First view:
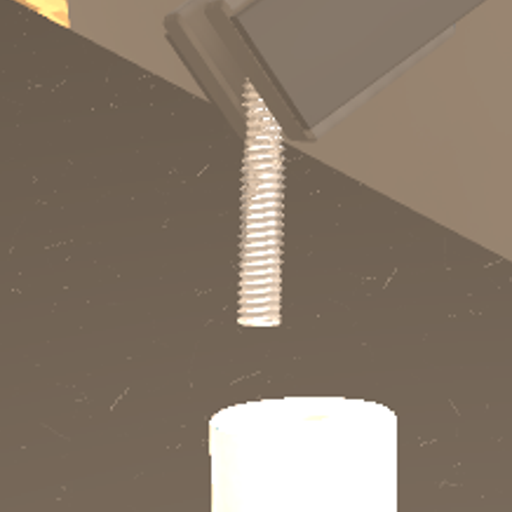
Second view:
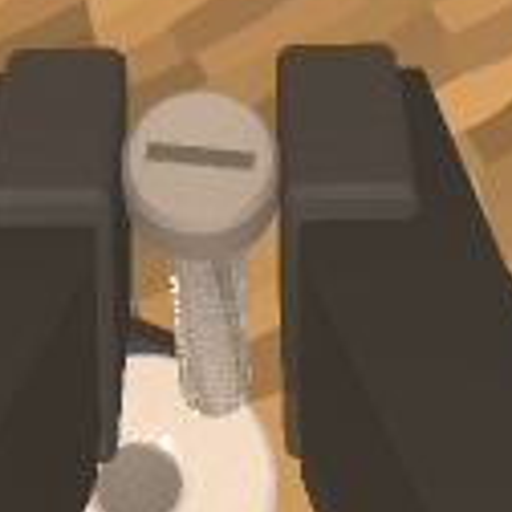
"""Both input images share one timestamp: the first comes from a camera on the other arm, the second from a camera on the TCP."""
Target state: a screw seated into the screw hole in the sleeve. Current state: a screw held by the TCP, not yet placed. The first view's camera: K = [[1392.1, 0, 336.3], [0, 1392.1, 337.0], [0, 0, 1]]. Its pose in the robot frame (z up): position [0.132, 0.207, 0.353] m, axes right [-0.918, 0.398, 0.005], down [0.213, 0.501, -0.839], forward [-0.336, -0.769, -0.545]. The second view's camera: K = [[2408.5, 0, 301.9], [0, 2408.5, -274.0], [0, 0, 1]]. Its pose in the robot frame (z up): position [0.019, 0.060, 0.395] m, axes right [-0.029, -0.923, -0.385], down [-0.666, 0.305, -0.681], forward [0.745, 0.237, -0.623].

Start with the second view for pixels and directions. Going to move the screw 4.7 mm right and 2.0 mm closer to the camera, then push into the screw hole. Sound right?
No. That move goes the wrong way. Tilt the screw's tail end 3.1 degrees farther from the camera, pivoting on its tip. Move the screw 4.7 mm left and 2.0 mm closer to the camera. Then guide it straight in.
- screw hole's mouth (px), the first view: (302, 414)
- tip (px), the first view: (259, 323)
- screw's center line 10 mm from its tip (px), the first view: (261, 210)
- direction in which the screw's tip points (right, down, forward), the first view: [-0.03, 0.99, 0.14]
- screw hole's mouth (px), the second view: (138, 479)
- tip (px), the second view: (214, 386)
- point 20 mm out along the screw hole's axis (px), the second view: (125, 324)
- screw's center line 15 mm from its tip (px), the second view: (207, 275)
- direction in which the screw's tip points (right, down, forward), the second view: [0.00, 0.60, 0.80]
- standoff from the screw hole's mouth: 7.6 mm
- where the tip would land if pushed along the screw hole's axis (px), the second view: (215, 442)
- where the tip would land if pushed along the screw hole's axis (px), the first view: (262, 407)
